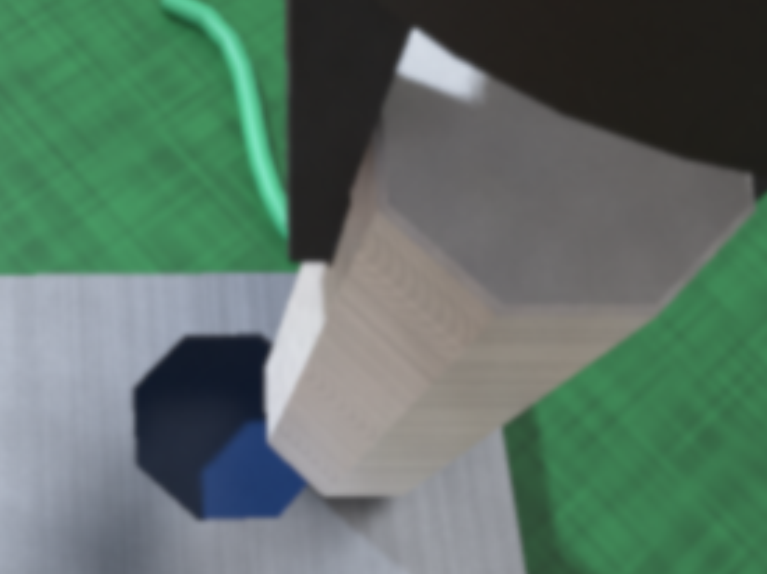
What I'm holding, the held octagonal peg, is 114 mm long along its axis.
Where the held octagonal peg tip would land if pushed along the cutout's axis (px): [349, 416]

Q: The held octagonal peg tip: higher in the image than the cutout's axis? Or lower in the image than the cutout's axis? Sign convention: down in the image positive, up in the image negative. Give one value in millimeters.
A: -3

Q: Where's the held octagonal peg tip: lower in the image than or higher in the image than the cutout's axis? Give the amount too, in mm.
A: Higher, 3 mm
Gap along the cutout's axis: 7 mm
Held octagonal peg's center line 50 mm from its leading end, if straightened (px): [445, 309]
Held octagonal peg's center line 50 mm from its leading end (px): [414, 331]

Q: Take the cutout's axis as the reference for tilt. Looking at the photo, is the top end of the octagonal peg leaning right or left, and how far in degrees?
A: Left, 6°

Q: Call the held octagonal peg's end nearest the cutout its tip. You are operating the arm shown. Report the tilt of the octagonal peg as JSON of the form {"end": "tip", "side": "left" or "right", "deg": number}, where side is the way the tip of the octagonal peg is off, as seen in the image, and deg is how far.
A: {"end": "tip", "side": "right", "deg": 6}
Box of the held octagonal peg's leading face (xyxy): [270, 322, 447, 493]
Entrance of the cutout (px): [230, 423]
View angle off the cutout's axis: 20°

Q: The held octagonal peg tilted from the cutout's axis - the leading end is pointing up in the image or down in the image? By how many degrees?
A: Up, 4°
